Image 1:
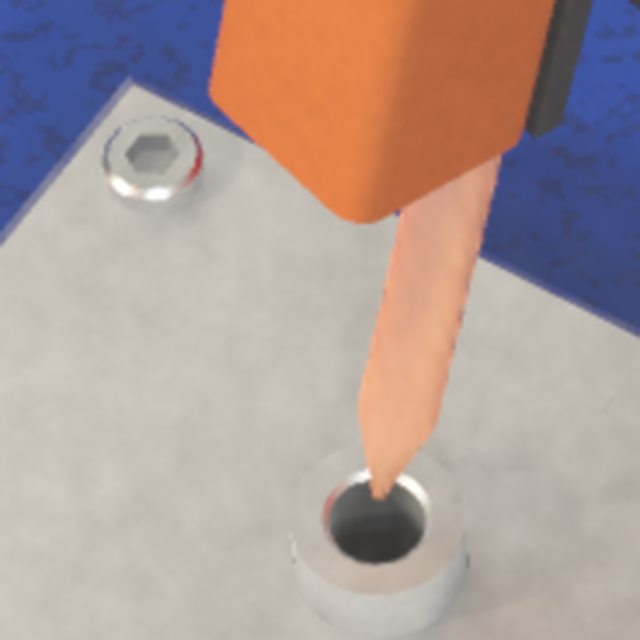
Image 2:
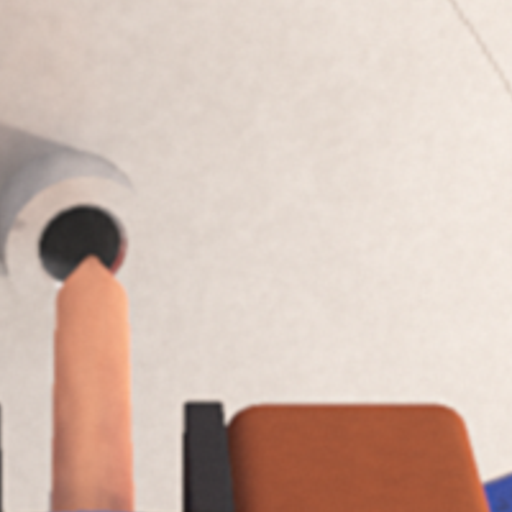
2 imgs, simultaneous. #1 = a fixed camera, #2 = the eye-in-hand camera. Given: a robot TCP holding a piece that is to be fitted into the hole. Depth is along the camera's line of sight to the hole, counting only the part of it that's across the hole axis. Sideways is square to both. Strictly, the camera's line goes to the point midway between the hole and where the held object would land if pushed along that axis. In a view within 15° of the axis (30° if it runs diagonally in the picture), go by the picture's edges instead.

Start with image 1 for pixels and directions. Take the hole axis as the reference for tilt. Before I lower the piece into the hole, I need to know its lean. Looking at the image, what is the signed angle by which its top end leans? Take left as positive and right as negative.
-12°
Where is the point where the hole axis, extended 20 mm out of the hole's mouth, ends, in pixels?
[361, 280]
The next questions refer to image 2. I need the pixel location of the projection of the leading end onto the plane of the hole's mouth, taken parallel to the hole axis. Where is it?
[81, 244]
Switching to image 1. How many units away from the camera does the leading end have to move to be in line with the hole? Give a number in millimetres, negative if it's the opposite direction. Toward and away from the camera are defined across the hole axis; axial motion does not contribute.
0.2
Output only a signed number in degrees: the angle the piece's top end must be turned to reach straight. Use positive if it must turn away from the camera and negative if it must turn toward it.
-8
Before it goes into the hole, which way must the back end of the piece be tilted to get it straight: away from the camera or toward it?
The back end must be tilted 8° toward the camera.
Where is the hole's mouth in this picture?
[377, 517]
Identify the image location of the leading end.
[378, 494]
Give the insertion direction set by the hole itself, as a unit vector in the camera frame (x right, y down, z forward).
[0.07, 0.72, 0.69]
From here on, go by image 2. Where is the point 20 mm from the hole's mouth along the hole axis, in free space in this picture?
[176, 405]
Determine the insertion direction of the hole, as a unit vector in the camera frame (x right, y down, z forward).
[-0.25, -0.46, 0.85]
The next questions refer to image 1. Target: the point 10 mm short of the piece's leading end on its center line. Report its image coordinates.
[411, 355]
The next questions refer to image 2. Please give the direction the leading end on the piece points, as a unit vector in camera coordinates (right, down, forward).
[-0.01, -0.46, 0.89]
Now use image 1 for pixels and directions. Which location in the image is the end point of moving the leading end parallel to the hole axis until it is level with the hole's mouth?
[380, 520]
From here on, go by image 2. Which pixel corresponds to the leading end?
[91, 260]
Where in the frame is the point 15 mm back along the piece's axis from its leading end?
[91, 377]
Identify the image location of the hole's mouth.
[80, 248]
